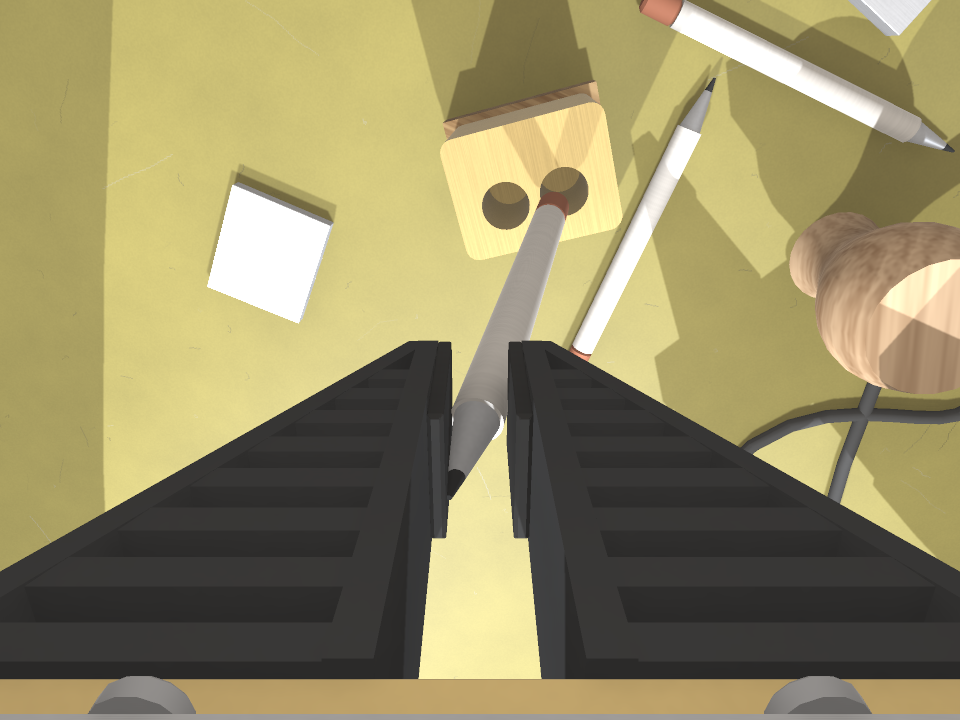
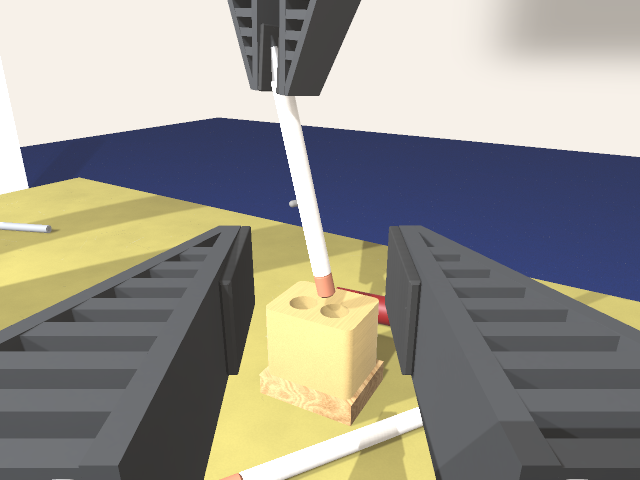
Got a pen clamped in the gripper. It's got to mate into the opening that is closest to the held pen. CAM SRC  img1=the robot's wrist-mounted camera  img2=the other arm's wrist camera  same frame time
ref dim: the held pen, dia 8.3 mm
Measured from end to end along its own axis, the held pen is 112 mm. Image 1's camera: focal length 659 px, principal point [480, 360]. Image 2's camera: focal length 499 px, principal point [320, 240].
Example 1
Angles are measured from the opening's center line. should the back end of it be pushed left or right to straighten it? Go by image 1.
right

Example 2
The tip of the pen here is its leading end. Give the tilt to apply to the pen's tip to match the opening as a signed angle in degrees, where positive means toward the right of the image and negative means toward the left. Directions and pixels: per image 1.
-9°

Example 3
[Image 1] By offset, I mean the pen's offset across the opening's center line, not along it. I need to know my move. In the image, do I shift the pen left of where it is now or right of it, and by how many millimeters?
Right of it, 3.0 mm

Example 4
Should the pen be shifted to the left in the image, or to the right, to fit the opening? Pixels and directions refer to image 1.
It should be shifted to the right.

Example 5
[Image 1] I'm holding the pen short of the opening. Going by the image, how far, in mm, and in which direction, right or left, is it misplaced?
3.0 mm, left

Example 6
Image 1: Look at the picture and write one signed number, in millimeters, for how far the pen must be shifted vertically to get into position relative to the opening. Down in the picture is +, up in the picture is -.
-2.1 mm

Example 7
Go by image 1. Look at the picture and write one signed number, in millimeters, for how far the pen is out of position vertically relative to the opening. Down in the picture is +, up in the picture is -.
+2.1 mm

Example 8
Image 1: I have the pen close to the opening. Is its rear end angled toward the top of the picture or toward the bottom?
Bottom

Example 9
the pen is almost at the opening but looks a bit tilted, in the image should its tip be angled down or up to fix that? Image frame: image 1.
its tip should be angled down.

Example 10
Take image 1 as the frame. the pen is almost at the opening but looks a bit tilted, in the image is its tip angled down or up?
its tip is angled up.
